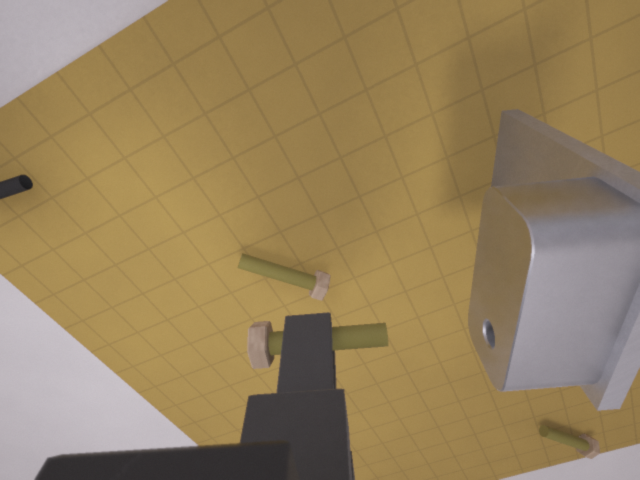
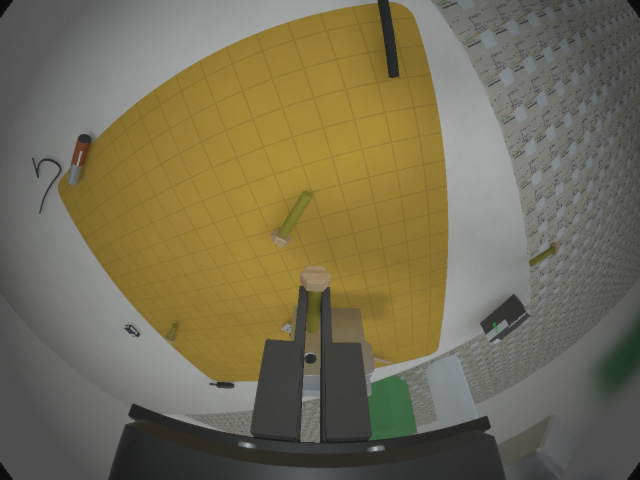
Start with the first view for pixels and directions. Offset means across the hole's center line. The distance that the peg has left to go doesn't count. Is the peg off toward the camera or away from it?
away
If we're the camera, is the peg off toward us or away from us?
away from us
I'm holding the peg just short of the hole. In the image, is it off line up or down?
up
